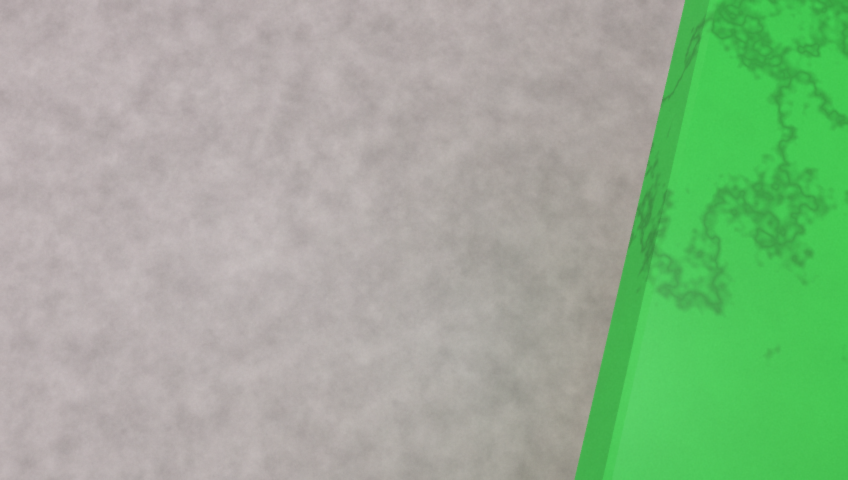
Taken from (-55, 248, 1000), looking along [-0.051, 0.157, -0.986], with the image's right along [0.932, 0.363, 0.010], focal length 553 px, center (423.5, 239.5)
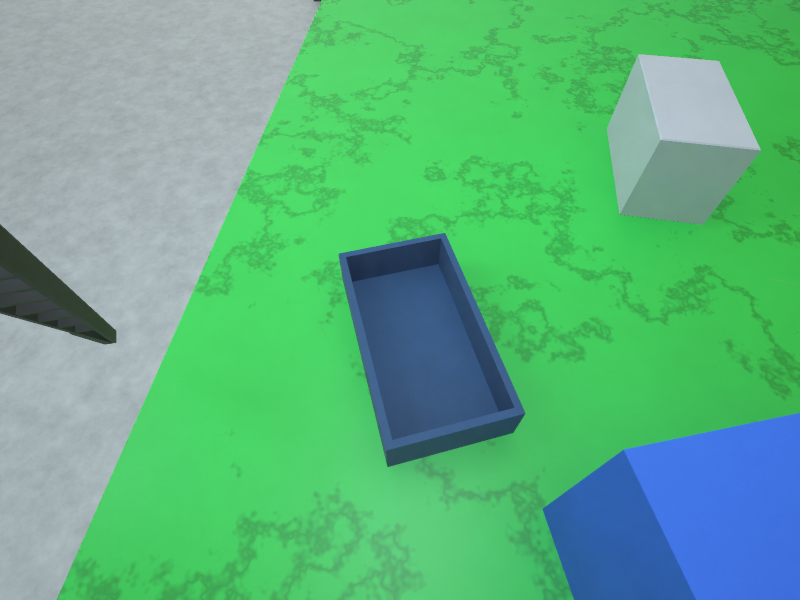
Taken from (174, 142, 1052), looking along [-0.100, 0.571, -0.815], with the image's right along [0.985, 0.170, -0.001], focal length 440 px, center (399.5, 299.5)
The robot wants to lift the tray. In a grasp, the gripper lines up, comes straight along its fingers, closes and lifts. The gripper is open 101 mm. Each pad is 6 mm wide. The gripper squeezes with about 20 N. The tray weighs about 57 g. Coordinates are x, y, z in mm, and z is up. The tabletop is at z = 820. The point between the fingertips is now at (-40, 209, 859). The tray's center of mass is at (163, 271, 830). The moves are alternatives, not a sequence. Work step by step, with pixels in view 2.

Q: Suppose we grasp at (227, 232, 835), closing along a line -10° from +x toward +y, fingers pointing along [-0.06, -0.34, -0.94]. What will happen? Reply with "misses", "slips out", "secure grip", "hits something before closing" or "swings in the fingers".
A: Open fingertips: (438, 388) and (637, 454)
Their height above the table: 15 mm
Way in: clear.
The fingers overlap it by 15 mm from their tips.
Width at the pads: 10 mm
Once gripped, the pads press on it about 20° from head-on.
Weight: about 57 g
Center of mass: (419, 340)
The pads can hold that.
Answer: secure grip

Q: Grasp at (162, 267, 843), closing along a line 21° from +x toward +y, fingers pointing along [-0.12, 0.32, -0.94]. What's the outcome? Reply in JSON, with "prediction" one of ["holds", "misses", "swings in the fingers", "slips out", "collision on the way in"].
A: Open fingertips: (325, 349) and (503, 318)
Their height above the table: 23 mm
Way in: clear.
The fingers overlap it by 7 mm from their tips.
Width at the pads: 68 mm
Once gripped, the pads press on it head-on.
Weight: about 57 g
Center of mass: (419, 340)
The pads can hold that.
Answer: {"prediction": "holds"}

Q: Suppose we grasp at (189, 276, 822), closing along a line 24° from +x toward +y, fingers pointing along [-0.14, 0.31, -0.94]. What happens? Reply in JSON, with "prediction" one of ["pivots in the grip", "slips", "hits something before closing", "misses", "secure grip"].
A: Open fingertips: (381, 363) and (542, 328)
Their height above the table: 2 mm
Way in: a finger hits the tray at (372, 364).
Answer: {"prediction": "hits something before closing"}
